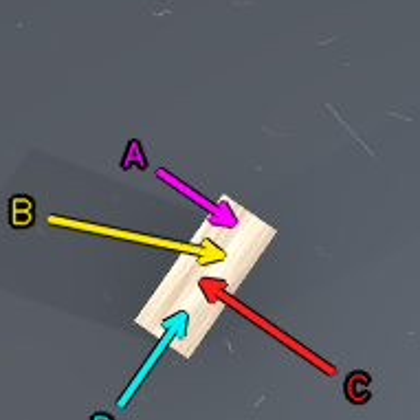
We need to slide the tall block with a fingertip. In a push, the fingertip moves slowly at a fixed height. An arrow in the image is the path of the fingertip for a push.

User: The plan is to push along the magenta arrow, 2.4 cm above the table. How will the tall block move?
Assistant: It slides, and turns clockwise by about 15° (seen from above).
